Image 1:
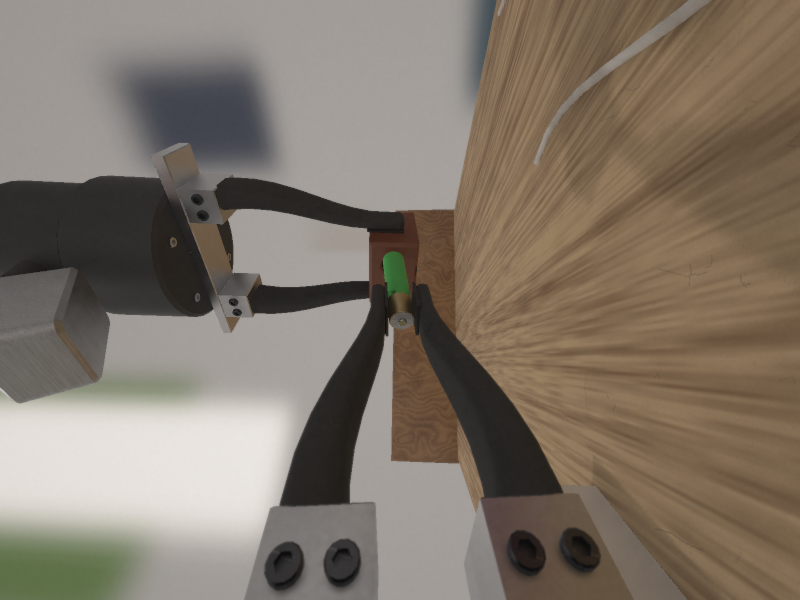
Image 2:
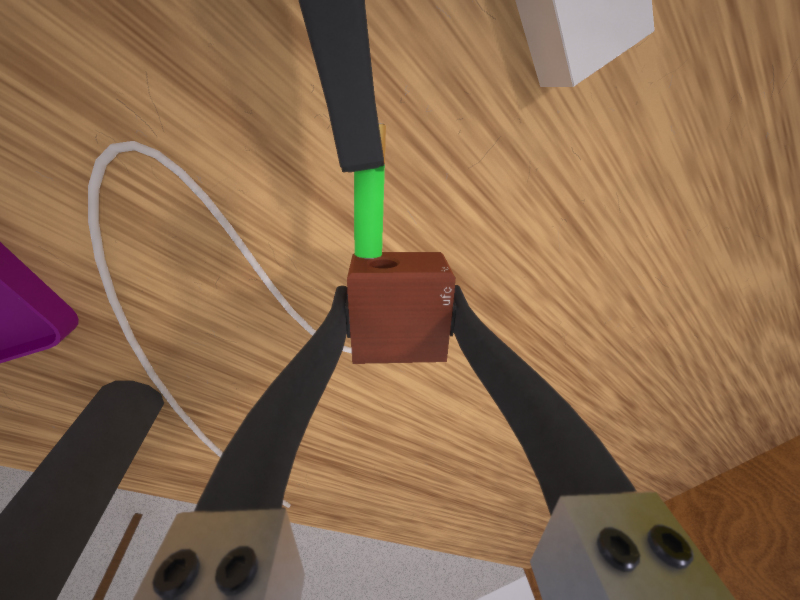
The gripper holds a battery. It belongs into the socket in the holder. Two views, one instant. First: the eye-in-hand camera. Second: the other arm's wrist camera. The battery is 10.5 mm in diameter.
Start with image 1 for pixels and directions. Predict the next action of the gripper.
Tilt the battery's tail end 3 deg to the left and 3 deg nearer to the camera, pivoting on its tip. Move the battery 0.8 mm to the left and 5.7 mm further from the camera. Then slide it straight in.
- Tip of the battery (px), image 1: (393, 259)
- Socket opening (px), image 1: (392, 266)
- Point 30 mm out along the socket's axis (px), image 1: (393, 302)
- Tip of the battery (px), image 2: (368, 254)
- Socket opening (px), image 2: (383, 262)
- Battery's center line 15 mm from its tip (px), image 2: (368, 214)
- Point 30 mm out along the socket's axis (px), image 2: (382, 179)
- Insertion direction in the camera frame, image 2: [-0.02, 0.89, 0.46]
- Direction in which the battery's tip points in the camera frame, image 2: [-0.05, 0.91, 0.41]
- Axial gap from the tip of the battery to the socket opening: 2.9 mm
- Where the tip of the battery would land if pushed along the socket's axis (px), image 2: (368, 262)
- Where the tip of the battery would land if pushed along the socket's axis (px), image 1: (393, 256)
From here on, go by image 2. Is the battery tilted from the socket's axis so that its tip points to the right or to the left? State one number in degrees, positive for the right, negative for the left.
-2
